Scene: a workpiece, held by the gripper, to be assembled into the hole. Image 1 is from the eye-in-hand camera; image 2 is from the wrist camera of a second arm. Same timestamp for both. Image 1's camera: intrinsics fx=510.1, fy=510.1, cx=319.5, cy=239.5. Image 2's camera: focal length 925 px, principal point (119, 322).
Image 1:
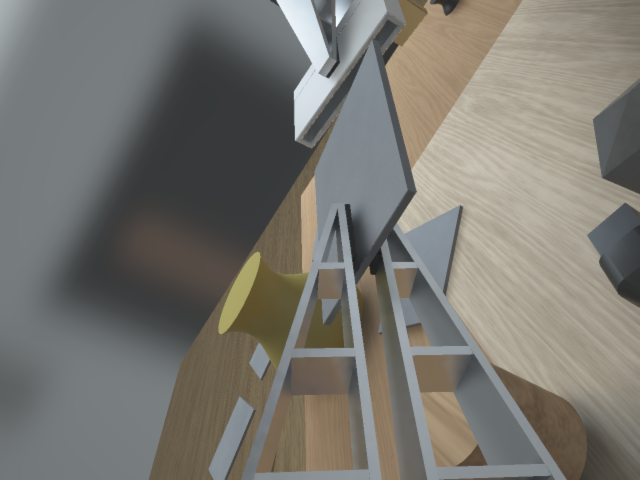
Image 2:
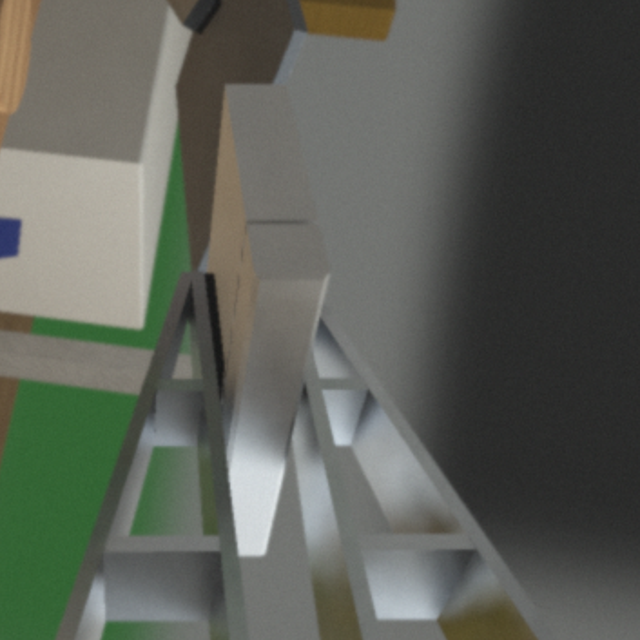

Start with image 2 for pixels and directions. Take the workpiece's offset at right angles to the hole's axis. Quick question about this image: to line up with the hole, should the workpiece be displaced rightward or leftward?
It should be displaced leftward.
